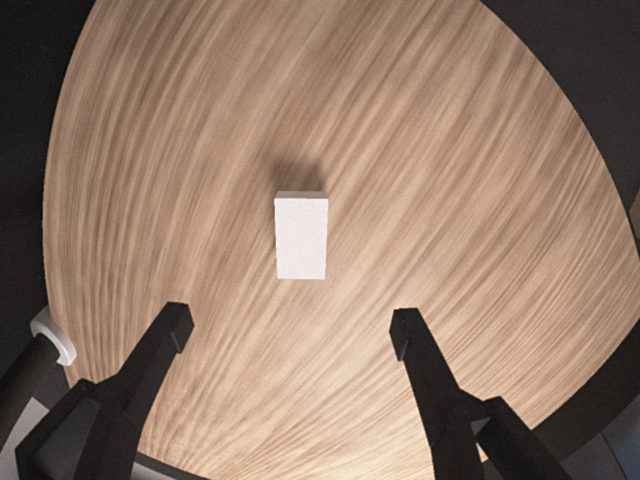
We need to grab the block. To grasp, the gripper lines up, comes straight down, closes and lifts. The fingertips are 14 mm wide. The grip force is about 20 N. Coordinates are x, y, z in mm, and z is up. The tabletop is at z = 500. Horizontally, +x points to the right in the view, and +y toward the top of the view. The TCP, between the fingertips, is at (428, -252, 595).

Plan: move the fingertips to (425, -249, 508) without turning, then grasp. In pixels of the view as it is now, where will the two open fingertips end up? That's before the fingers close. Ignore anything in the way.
(231, 233) and (357, 235)

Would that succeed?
Yes.

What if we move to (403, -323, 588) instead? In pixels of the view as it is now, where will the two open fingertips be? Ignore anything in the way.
(192, 387) and (330, 397)

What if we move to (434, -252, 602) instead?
(198, 325) and (407, 329)
